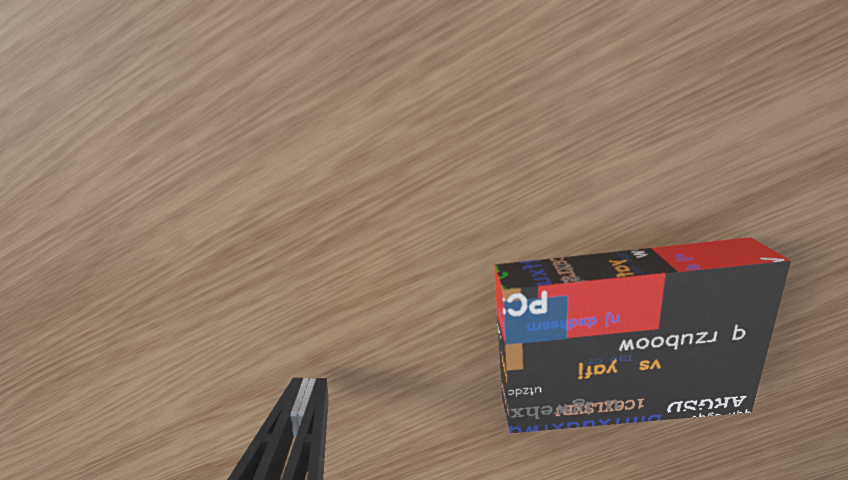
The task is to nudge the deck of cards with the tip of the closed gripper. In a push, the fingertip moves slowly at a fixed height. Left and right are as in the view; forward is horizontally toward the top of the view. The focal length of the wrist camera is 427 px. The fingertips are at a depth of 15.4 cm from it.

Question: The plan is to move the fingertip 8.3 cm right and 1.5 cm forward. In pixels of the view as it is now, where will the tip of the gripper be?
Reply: (546, 355)

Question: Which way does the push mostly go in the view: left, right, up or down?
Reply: right

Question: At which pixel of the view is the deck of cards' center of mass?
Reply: (625, 339)

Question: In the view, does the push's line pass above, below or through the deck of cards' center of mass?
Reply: Through it

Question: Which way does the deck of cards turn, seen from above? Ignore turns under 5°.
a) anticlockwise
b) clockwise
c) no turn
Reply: c
